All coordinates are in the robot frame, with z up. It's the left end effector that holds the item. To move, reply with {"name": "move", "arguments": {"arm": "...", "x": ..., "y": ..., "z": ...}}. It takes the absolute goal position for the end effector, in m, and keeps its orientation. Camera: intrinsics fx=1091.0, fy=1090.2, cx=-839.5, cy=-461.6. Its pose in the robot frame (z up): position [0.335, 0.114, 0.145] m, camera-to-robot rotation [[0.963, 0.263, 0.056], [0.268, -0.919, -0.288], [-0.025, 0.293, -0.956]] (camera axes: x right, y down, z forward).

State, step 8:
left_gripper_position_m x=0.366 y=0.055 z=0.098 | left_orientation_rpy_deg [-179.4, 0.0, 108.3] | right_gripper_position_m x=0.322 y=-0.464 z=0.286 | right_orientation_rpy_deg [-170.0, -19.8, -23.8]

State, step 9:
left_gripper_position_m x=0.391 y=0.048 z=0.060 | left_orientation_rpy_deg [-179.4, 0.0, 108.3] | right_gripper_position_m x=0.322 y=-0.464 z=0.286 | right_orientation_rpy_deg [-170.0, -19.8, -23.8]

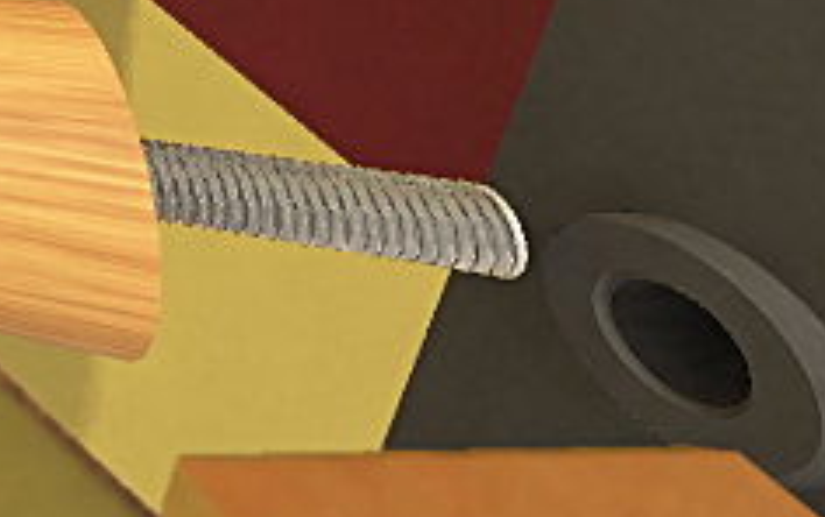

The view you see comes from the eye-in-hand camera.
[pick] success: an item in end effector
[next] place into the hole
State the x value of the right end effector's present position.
0.322

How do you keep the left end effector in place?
{"name": "move", "arguments": {"arm": "left", "x": 0.391, "y": 0.048, "z": 0.060}}

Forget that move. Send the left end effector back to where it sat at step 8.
{"name": "move", "arguments": {"arm": "left", "x": 0.366, "y": 0.055, "z": 0.098}}

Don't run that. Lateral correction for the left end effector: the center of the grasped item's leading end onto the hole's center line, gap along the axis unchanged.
{"name": "move", "arguments": {"arm": "left", "x": 0.391, "y": 0.048, "z": 0.068}}
